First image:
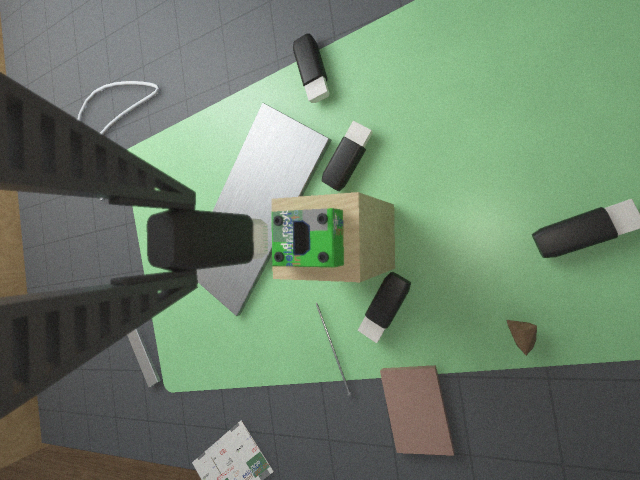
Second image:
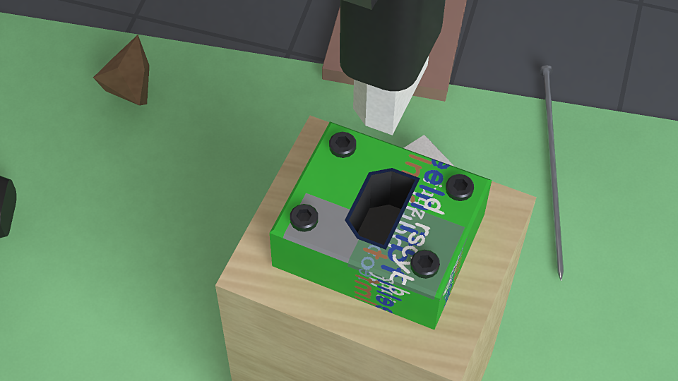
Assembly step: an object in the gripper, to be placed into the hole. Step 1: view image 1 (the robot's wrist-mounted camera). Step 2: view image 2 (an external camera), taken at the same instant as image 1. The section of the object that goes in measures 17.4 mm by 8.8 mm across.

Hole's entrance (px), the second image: [380, 204]
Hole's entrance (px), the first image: [301, 237]
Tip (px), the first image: [259, 238]
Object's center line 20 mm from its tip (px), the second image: [392, 21]
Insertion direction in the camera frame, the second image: [-0.01, 0.53, 0.85]
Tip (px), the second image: [388, 92]
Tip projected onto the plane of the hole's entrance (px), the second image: [380, 204]
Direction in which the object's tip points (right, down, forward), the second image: [-0.01, 0.53, 0.85]
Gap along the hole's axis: 0.0393 m
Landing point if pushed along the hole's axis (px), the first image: [301, 238]
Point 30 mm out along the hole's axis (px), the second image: [385, 122]
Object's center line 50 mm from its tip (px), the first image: [168, 240]
